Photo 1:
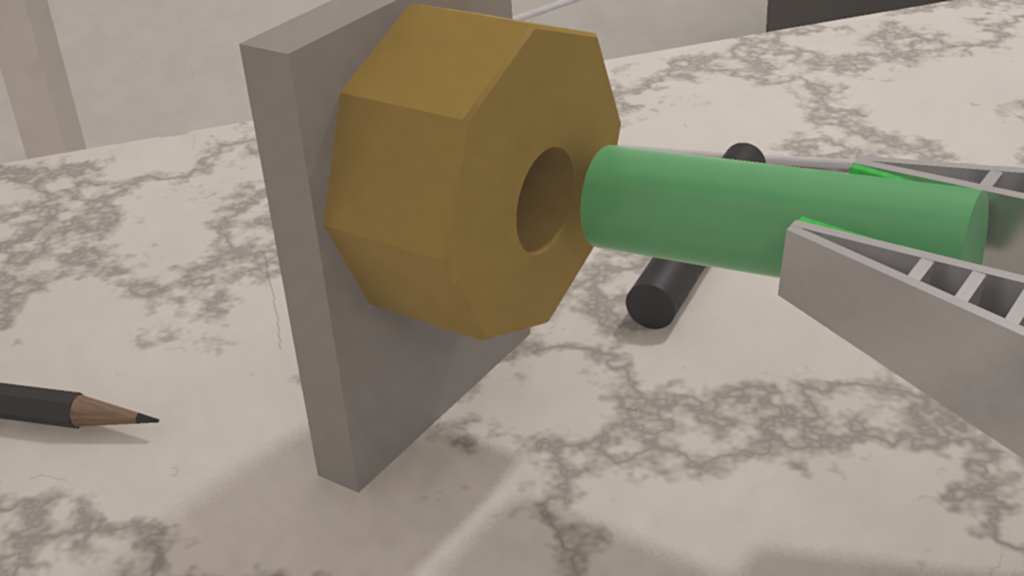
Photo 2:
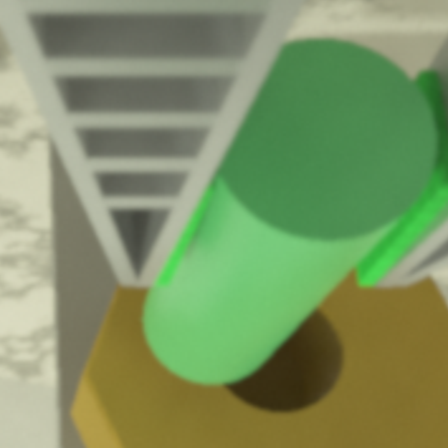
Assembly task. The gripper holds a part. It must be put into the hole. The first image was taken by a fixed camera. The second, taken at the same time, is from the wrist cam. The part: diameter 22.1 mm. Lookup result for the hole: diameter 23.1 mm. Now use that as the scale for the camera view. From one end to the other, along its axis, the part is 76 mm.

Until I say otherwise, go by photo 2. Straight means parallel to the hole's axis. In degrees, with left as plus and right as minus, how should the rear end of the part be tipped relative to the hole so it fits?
-2°

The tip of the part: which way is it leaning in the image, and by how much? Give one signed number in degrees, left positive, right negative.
-2°

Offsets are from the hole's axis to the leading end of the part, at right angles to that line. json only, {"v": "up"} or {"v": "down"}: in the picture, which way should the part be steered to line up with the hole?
{"v": "down"}

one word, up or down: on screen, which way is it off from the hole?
up

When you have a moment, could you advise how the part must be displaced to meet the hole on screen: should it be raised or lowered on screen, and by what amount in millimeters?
Lowered, 3.0 mm

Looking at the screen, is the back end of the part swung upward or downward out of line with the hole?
downward

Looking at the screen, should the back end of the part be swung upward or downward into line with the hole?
upward

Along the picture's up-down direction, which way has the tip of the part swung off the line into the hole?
Upward

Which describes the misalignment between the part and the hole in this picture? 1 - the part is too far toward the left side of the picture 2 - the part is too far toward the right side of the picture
1

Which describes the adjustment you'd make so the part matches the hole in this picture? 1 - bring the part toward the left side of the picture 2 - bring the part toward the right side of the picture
2
